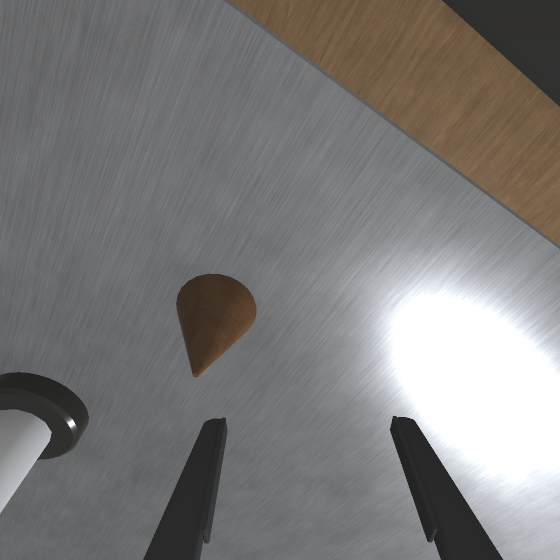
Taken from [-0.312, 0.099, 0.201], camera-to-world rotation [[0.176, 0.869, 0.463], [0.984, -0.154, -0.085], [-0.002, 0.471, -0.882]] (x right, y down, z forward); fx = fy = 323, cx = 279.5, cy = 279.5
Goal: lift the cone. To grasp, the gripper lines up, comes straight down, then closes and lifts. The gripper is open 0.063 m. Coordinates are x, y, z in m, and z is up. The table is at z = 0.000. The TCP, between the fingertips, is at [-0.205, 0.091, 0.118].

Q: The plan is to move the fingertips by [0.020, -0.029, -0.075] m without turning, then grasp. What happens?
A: A finger hits the cone on the way in.

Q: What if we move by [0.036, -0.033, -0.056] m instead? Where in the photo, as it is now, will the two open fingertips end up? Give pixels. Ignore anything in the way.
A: [202, 388] and [308, 387]

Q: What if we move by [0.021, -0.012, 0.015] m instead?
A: [202, 500] and [370, 499]

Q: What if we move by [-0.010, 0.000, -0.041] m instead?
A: [234, 336] and [364, 335]

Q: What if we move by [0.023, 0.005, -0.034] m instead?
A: [257, 395] and [381, 394]

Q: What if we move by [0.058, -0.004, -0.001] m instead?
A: [249, 505] and [383, 504]

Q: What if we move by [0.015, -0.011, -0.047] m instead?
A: [226, 369] and [343, 368]

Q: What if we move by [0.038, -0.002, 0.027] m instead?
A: [235, 556] and [408, 556]

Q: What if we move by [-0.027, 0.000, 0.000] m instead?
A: [206, 371] and [389, 370]
